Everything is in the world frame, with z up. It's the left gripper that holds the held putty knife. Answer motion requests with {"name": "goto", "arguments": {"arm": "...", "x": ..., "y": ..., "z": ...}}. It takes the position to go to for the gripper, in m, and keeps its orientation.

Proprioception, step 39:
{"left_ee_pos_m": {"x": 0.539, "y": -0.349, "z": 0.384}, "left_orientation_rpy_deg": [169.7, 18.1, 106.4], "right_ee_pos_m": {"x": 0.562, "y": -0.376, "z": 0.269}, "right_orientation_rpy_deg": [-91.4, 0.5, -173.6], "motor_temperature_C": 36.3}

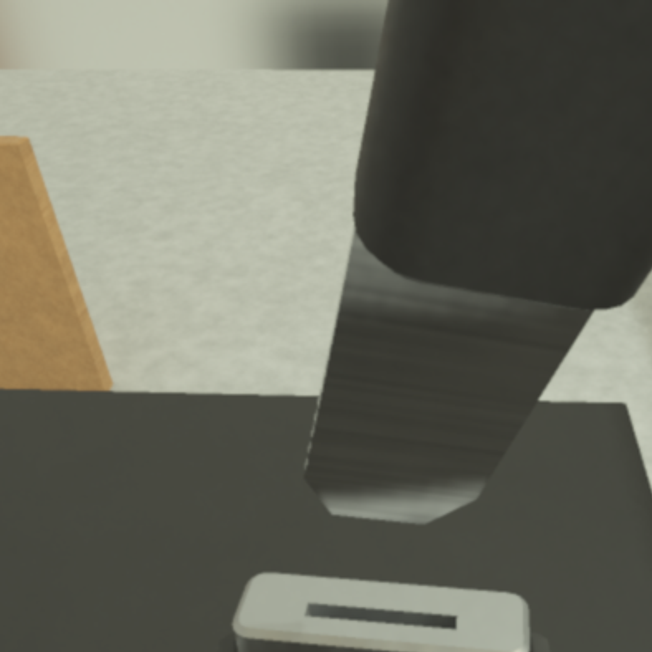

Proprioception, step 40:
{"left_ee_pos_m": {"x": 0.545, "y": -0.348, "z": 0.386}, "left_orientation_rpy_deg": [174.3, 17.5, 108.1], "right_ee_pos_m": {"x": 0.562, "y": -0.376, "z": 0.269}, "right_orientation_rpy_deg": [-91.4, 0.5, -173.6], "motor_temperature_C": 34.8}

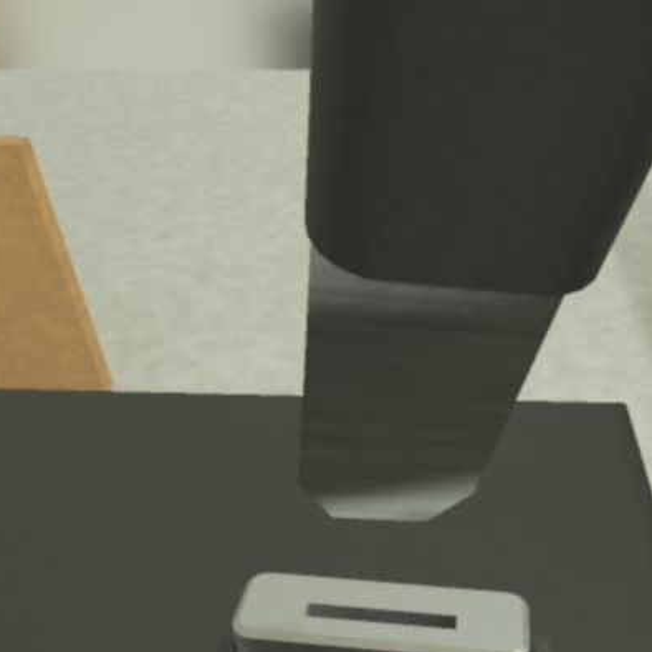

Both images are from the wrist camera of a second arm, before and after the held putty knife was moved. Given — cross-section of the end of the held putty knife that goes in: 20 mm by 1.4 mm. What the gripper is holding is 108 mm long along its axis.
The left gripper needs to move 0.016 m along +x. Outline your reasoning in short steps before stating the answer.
Now at {"x": 0.545, "y": -0.348, "z": 0.386}
Move by {"x": 0.016, "y": 0.000, "z": 0.000}
x: 0.545 + 0.016 = 0.561
y: -0.348 + 0.000 = -0.348
z: 0.386 + 0.000 = 0.386
Answer: {"name": "goto", "arguments": {"arm": "left", "x": 0.561, "y": -0.348, "z": 0.386}}

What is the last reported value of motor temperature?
34.8 C

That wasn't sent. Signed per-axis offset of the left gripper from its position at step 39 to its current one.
{"x": 0.006, "y": 0.001, "z": 0.002}
